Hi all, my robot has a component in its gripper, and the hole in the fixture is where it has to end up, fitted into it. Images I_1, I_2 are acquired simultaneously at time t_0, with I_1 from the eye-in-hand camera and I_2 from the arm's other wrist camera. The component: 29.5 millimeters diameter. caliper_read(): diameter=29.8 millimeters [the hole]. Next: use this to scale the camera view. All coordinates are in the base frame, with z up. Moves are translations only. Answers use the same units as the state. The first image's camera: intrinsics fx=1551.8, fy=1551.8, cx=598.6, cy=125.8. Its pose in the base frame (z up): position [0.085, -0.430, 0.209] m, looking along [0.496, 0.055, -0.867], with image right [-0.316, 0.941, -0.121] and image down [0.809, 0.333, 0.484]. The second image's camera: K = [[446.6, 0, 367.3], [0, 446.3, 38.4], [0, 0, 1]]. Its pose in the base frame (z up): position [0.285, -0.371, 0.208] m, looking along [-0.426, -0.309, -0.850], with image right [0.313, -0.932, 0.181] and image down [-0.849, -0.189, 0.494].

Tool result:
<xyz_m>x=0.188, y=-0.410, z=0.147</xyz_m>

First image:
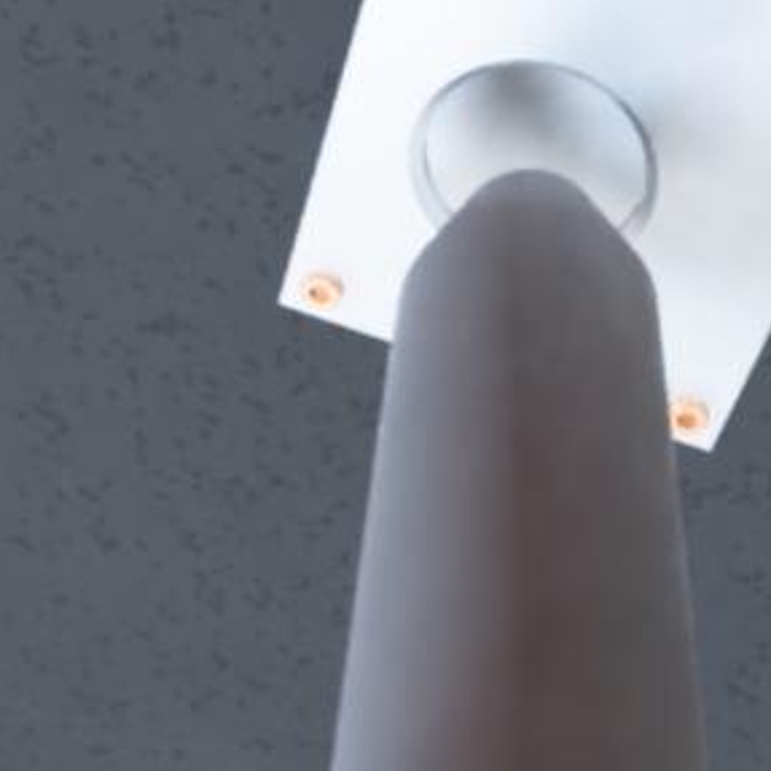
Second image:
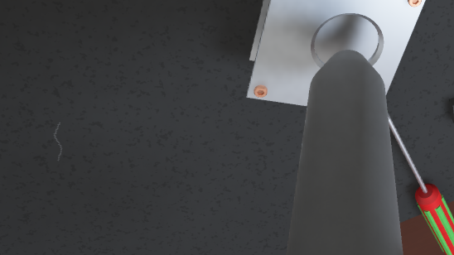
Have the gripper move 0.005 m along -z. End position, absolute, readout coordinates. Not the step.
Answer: x=0.188, y=-0.410, z=0.142
